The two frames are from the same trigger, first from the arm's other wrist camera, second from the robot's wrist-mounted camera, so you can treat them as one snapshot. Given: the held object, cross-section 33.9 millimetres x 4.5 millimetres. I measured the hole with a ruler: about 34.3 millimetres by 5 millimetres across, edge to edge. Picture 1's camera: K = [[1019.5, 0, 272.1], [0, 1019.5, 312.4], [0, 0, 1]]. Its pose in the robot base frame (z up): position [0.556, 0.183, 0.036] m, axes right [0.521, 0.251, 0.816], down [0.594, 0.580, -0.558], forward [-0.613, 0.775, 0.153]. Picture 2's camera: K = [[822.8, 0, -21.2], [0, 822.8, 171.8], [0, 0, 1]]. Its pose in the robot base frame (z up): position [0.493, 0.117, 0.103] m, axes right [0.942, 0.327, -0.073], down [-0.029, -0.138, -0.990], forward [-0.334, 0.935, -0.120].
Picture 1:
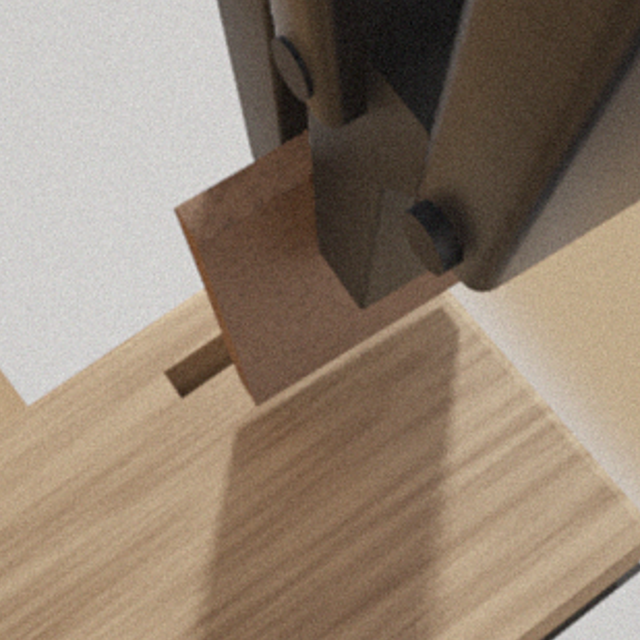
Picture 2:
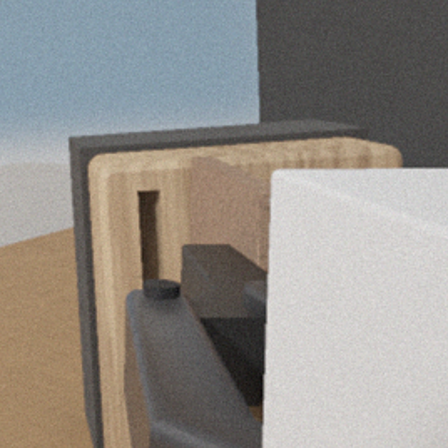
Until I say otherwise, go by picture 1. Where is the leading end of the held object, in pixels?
(354, 329)
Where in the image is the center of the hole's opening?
(272, 317)
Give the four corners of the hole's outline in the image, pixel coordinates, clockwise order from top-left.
(162, 372), (357, 239), (378, 264), (181, 399)
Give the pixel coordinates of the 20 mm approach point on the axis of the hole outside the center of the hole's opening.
(258, 258)
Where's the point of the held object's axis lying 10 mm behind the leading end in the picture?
(352, 301)
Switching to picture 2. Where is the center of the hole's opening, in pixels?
(152, 266)
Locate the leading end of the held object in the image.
(200, 235)
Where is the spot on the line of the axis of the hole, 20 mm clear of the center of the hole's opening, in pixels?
(170, 290)
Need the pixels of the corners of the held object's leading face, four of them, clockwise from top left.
(191, 156), (212, 156), (208, 311), (187, 311)
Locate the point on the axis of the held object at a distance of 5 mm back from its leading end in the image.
(205, 240)
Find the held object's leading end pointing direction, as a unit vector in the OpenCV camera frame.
[0.04, -0.13, 0.99]
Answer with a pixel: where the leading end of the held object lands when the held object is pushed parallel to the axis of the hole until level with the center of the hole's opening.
(195, 231)
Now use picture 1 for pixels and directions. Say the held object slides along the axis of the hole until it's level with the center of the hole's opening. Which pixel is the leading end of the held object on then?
(354, 340)
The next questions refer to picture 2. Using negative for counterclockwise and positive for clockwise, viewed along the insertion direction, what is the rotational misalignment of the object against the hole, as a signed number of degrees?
+4°
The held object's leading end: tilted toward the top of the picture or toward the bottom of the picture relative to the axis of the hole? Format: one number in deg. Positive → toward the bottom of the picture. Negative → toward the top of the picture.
0
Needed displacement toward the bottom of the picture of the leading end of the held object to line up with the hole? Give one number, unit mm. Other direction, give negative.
+8.0
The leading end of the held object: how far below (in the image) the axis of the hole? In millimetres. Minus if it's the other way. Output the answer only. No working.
-8.0
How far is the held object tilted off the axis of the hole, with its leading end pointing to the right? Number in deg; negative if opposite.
+1
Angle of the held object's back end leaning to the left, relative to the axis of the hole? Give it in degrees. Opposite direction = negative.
+1
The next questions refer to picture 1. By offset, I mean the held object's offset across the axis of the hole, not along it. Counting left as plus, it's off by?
-11.2 mm
